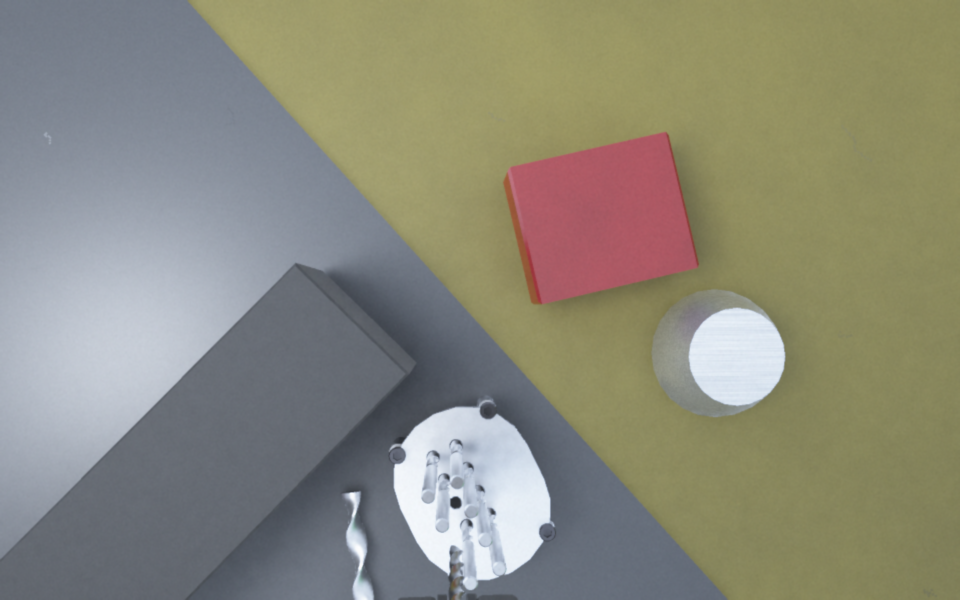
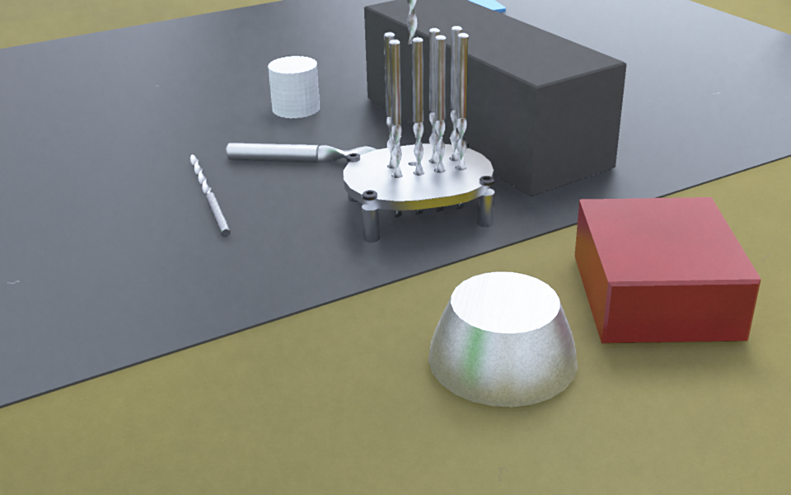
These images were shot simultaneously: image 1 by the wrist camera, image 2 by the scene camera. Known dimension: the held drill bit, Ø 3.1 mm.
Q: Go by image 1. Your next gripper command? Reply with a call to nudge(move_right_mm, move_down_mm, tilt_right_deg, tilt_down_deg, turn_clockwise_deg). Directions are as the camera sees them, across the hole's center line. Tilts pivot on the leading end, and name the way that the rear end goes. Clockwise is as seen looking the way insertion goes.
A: nudge(0.0, 0.0, 0, 0, 0)
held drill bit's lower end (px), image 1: [456, 549]
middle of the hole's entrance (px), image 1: [455, 502]
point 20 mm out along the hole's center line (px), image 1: [455, 523]
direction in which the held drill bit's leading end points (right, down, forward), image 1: [-0.04, 0.01, 1.00]
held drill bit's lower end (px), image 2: [412, 42]
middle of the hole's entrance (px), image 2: [413, 163]
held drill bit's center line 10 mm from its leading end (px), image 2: [411, 9]
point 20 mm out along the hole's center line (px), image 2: [412, 105]
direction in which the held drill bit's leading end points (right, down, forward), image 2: [0.02, 0.86, 0.51]
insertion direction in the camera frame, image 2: [0.02, 0.86, 0.51]
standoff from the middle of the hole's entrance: 40.1 mm
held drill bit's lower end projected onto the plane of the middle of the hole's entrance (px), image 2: [413, 163]
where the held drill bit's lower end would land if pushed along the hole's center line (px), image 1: [455, 502]
